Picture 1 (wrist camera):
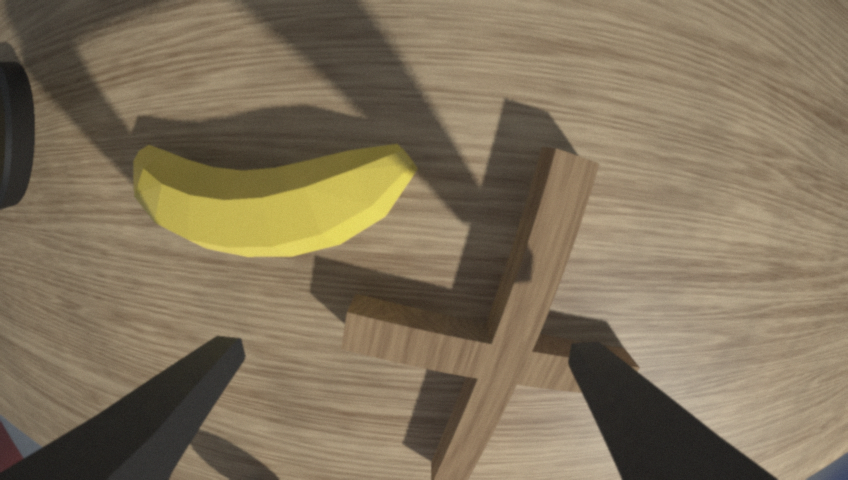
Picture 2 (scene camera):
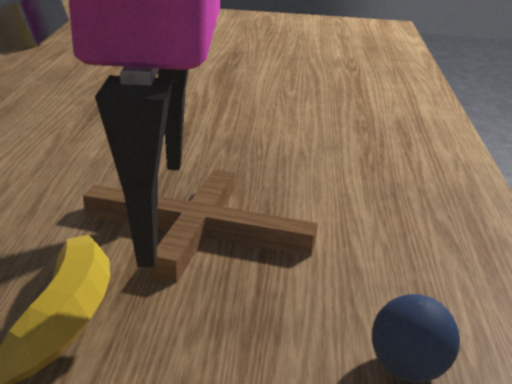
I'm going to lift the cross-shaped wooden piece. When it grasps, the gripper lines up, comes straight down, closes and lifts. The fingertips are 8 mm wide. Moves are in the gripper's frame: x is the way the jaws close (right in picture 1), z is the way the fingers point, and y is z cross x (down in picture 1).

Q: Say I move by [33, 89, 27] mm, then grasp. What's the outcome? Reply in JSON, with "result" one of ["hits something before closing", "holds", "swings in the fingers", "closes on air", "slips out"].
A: {"result": "holds"}

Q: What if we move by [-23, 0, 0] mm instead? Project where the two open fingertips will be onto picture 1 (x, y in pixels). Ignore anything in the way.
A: [186, 338] and [495, 355]

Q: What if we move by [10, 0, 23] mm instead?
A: [294, 315] and [574, 316]
